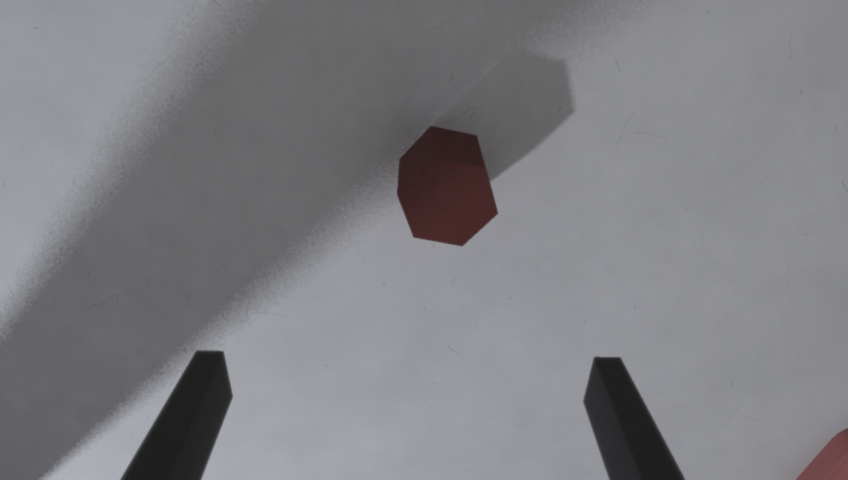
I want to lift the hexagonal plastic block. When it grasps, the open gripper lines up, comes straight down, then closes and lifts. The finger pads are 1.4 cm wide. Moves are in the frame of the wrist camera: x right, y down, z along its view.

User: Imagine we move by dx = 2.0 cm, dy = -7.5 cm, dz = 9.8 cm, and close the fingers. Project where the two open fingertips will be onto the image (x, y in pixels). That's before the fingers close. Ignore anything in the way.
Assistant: (363, 128) and (565, 133)

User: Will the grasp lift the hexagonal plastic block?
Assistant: No
